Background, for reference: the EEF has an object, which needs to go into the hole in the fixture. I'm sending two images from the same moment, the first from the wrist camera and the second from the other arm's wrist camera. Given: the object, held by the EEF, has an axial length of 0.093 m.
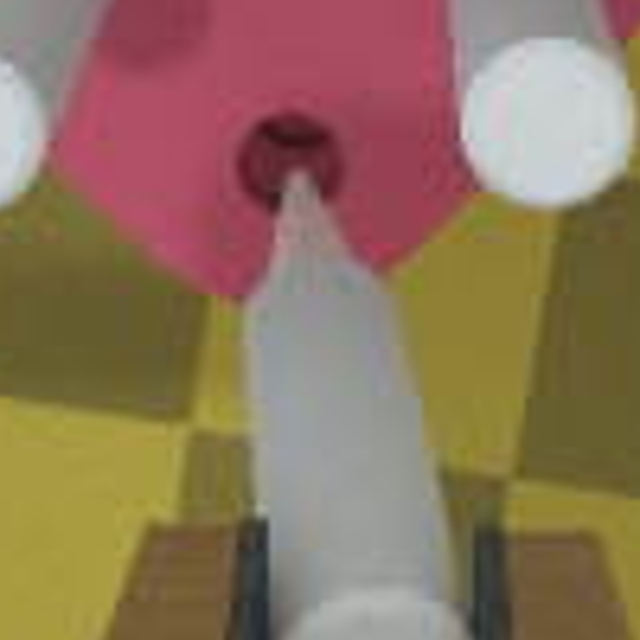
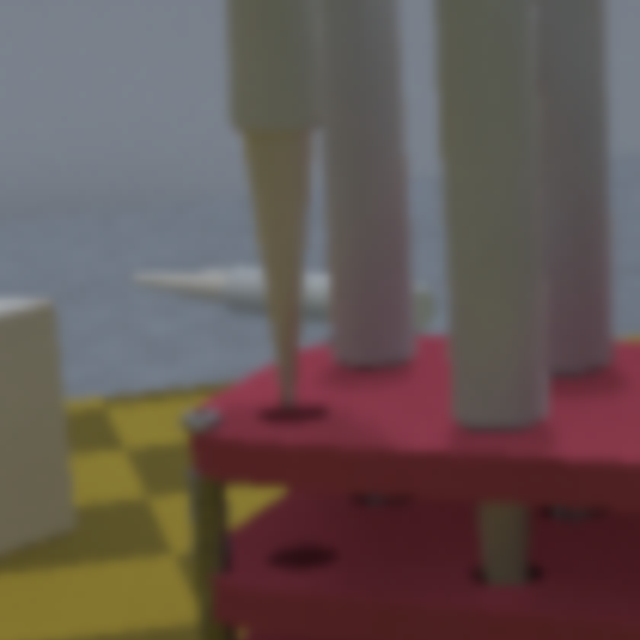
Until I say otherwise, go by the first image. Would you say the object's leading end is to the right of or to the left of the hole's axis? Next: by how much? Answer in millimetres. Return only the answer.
right, 0.8 mm

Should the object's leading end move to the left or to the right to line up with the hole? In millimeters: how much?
left, 0.8 mm

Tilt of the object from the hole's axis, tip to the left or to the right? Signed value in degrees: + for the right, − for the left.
-5

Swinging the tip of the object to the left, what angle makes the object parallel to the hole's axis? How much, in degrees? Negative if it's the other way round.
-5

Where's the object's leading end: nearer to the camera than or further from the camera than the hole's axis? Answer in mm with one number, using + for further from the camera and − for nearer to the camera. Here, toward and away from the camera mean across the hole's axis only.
0.7
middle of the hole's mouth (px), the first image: (290, 164)
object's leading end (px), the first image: (298, 179)
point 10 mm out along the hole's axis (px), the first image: (286, 199)
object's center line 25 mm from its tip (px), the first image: (313, 274)
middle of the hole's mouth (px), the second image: (293, 413)
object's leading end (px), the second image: (288, 403)
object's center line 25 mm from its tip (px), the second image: (281, 215)
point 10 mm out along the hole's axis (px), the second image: (288, 338)
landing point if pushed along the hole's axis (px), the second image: (289, 415)
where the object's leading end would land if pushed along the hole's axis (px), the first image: (299, 173)

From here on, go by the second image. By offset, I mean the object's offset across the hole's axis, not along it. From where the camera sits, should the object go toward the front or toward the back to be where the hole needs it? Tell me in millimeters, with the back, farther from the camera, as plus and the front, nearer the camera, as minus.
+1.0 mm

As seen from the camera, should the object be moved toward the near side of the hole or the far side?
far
